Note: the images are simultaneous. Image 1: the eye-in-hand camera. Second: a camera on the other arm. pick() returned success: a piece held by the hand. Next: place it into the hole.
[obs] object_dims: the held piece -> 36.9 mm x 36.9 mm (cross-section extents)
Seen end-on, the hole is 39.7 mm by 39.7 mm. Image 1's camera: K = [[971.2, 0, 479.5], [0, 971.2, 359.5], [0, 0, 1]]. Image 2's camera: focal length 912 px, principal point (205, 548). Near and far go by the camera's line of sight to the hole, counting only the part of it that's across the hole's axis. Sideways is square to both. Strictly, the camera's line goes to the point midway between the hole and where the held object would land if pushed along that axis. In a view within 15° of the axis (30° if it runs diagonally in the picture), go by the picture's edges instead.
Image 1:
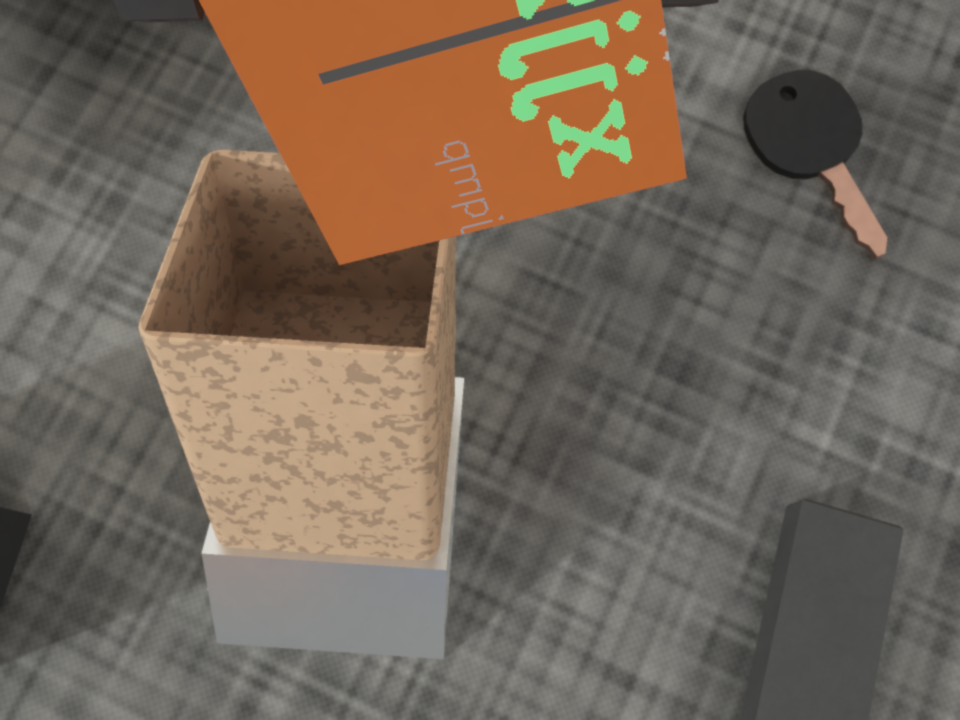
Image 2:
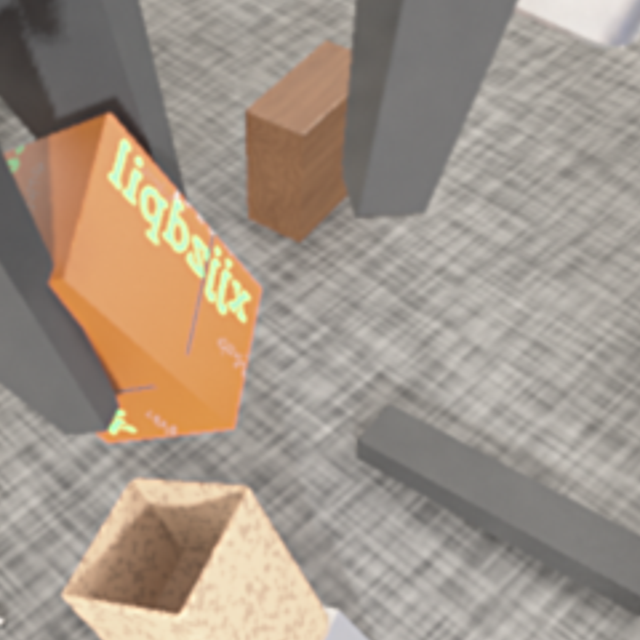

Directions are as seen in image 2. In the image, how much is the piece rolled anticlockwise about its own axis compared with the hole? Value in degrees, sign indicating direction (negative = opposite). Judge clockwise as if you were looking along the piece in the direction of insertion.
+7.2
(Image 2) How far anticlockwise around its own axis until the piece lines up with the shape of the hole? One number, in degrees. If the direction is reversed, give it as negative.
-7.2
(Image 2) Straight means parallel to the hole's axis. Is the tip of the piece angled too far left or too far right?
Too far right
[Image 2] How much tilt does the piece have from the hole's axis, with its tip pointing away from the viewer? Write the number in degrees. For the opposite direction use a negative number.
+10.6
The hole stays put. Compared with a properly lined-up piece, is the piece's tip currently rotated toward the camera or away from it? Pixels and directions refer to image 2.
The tip is rotated 10.6° away from the camera.
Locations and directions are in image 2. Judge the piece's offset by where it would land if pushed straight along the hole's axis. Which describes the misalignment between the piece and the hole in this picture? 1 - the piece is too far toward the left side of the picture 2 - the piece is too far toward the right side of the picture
2
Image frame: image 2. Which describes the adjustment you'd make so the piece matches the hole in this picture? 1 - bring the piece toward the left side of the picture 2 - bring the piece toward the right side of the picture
1
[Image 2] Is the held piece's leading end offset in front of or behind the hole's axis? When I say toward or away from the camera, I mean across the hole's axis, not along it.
behind
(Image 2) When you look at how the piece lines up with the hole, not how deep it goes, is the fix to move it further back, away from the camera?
No
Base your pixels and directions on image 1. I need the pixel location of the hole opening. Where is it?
(309, 241)
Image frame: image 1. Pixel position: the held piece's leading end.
(496, 120)
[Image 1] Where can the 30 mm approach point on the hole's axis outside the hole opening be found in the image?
(283, 72)
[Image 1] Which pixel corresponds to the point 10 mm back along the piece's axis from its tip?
(472, 45)
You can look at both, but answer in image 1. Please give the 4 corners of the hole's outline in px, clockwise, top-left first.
(211, 152), (448, 166), (425, 348), (144, 330)
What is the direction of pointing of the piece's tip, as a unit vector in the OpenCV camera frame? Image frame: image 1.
[0.27, 0.63, 0.73]
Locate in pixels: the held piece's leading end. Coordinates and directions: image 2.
(184, 368)
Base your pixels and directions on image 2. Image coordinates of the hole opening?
(154, 542)
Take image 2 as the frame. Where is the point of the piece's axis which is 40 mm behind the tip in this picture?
(77, 271)
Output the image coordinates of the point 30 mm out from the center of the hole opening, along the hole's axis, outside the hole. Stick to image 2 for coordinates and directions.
(95, 466)
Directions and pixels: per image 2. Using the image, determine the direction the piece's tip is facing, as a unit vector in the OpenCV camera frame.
[0.54, 0.35, 0.77]
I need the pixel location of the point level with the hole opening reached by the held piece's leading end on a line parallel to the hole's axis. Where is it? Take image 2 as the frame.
(242, 464)
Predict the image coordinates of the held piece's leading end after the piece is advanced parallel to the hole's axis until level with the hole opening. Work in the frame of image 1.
(487, 322)
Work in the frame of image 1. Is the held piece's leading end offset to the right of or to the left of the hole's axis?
right
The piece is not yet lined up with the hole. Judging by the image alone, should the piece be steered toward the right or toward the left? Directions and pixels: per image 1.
Toward the left
